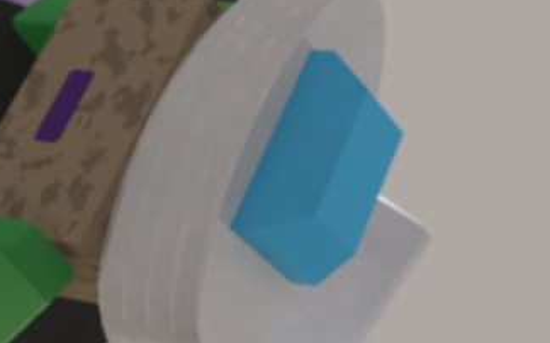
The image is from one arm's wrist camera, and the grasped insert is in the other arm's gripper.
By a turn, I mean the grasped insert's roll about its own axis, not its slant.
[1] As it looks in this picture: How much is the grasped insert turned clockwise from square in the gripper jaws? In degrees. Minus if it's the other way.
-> -19
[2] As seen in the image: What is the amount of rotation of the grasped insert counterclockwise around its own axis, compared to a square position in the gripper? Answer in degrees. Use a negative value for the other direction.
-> 19
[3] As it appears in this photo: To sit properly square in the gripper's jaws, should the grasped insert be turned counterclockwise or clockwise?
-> clockwise
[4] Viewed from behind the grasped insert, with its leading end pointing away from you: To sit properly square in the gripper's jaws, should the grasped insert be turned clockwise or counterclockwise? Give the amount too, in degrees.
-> 19° counterclockwise
